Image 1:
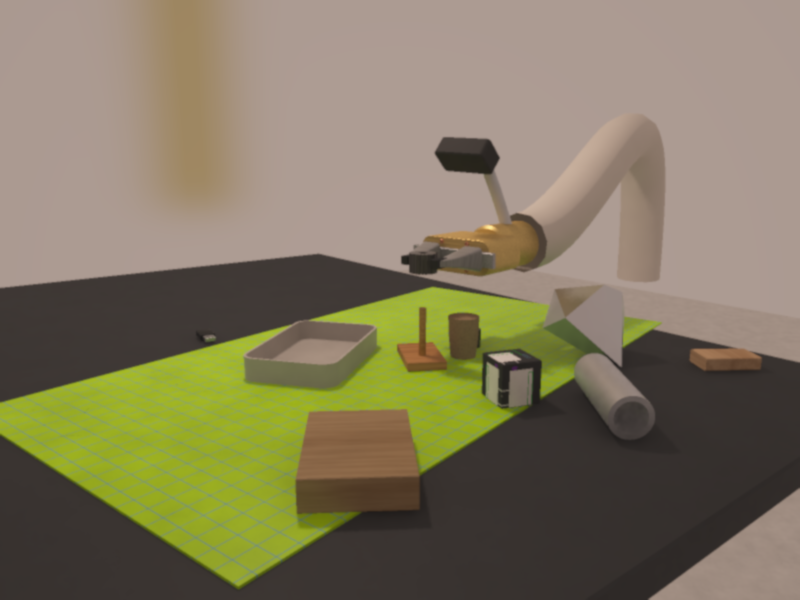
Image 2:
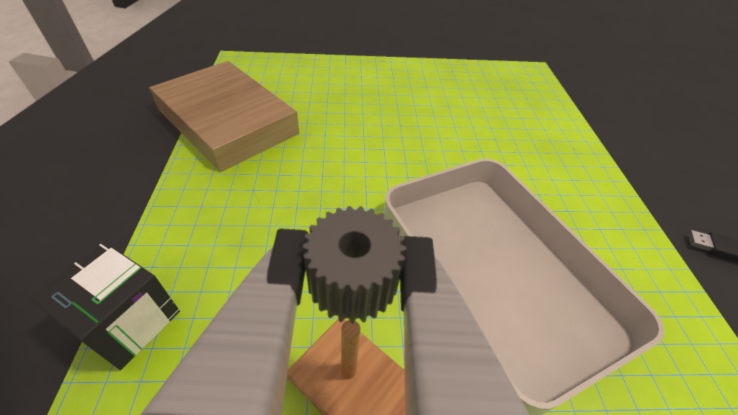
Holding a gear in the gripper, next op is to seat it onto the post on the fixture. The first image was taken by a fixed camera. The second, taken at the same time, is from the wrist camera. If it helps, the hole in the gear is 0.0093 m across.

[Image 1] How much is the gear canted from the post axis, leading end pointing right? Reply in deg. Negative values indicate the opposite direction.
0
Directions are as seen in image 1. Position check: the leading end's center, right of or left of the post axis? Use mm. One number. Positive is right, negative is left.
0
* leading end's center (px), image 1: [423, 272]
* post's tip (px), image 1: [422, 307]
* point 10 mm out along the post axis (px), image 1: [422, 298]
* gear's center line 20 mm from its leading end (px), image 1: [423, 253]
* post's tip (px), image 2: [350, 328]
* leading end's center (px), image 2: [352, 280]
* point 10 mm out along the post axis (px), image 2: [351, 318]
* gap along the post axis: 38 mm
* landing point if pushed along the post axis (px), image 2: [350, 328]
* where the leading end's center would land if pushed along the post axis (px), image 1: [422, 307]
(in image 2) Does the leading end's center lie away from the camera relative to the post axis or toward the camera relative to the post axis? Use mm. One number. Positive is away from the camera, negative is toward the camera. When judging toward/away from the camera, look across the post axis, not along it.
0
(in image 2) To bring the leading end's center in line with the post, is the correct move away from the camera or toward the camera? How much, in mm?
0 mm
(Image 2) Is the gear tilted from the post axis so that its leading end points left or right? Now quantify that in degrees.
0 deg
